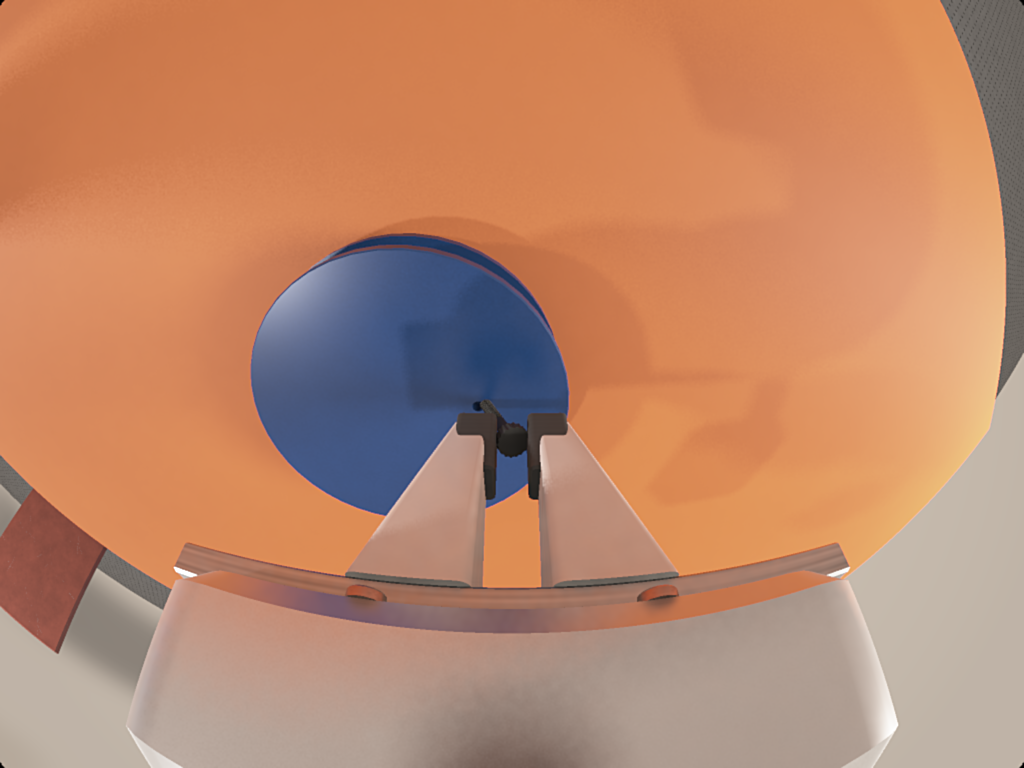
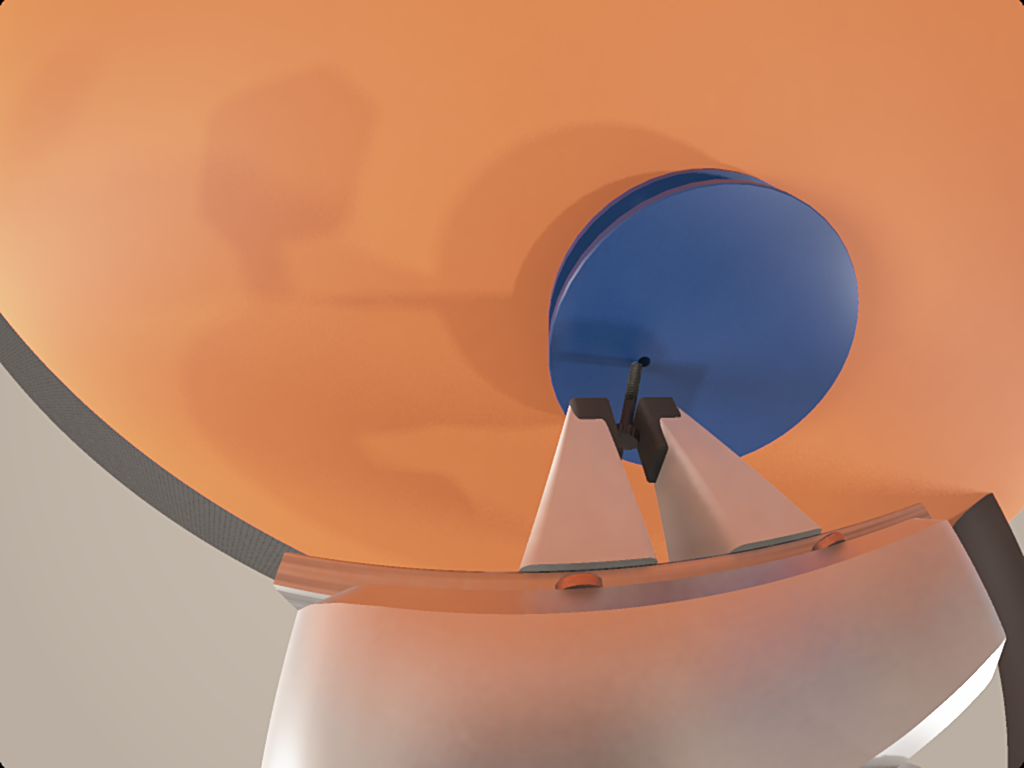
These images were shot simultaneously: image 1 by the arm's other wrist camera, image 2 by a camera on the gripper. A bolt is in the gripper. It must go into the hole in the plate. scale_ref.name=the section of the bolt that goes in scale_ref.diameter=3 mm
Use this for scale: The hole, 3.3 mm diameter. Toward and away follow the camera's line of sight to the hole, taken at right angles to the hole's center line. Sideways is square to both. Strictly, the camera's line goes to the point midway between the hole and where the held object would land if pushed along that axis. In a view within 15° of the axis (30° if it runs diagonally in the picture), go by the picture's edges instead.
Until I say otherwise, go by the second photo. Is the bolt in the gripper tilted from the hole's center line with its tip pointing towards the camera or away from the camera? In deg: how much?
Towards, 6°
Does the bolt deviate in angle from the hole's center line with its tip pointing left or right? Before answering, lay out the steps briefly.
Tip at (636, 366)
20 mm back along its center line: (623, 433)
If it were straight, that would be at (651, 424)
The difference has a component of 29.9 px left
At about 4.65 px/mm, that's 29.9 / 4.65 = 6.4 mm
Its rear end leans asin(6.4 / 20) = 19° that way, so its tip points right
=> Right
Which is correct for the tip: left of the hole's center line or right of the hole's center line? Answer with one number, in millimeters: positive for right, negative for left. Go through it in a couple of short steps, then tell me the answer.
Tip at (636, 366), hole at (644, 361)
Gap along the axis ≈ 0.6 mm
Pushed straight in, it lands at (636, 364)
Its miss has a component of 8.5 px left
Scale that way ≈ 3.98 px/mm
Offset = 8.5 / 3.98 = 2.1 mm
=> -2.1
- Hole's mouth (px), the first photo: (478, 406)
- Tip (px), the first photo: (485, 404)
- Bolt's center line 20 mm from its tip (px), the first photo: (510, 438)
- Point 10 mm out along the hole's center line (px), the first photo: (478, 431)
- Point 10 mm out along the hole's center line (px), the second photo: (652, 388)
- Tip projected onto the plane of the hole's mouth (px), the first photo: (485, 403)
